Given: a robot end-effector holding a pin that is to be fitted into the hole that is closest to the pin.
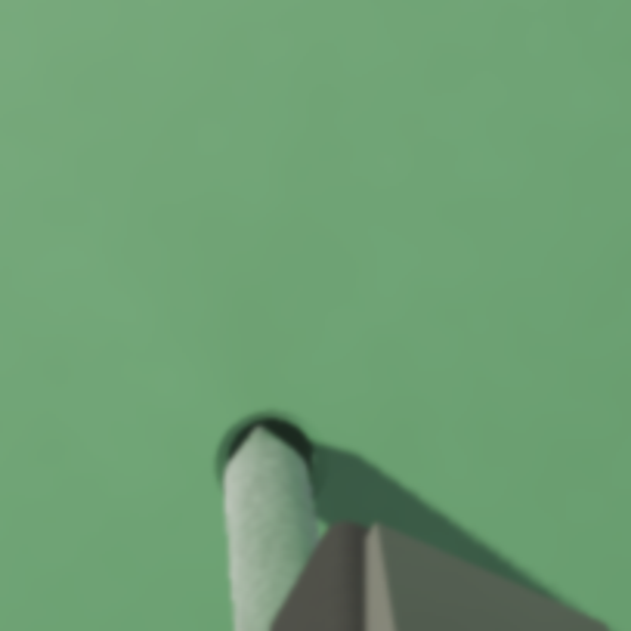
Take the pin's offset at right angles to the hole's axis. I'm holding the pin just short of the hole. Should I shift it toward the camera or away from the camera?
I should shift it away from the camera.
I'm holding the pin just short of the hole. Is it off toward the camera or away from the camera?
It's off toward the camera.
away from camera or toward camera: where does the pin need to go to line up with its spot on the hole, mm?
away from camera, 3 mm
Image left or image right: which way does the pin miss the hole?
Image left
